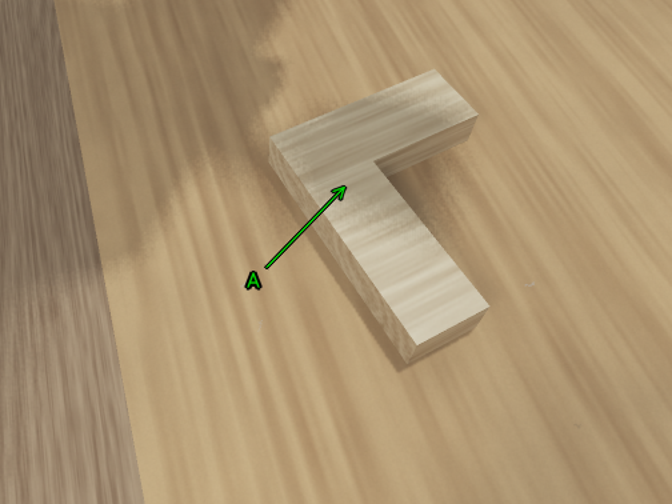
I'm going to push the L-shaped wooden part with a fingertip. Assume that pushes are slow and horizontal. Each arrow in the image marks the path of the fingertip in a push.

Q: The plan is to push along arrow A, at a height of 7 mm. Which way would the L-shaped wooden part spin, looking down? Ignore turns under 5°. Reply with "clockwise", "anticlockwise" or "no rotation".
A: clockwise
